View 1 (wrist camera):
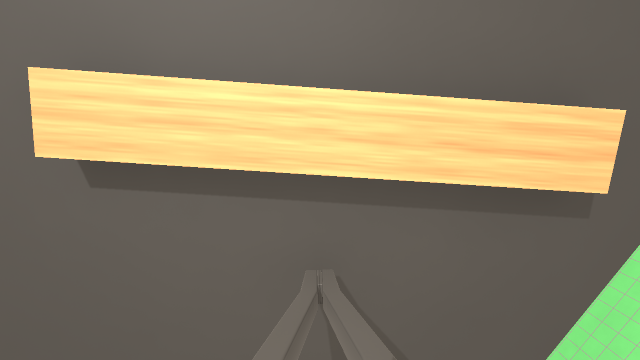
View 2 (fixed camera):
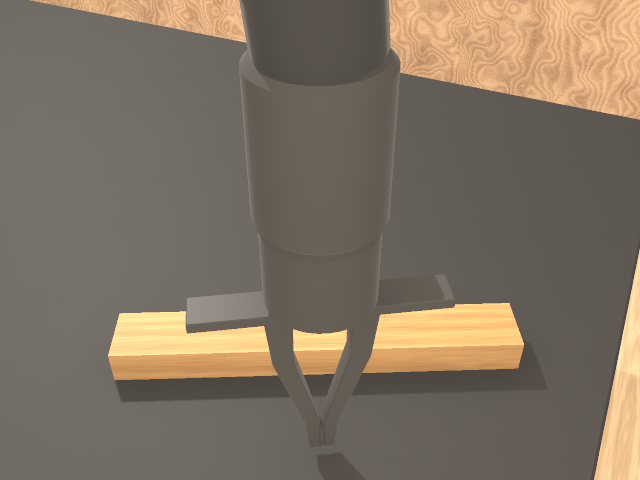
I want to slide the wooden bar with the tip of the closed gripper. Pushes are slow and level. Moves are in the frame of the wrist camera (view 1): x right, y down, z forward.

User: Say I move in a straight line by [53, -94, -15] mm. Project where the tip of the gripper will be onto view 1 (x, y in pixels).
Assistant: [429, 92]

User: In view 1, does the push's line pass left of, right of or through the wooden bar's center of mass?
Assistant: Right of it

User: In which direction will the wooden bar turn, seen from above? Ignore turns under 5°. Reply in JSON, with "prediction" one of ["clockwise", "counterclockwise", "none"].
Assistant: {"prediction": "counterclockwise"}
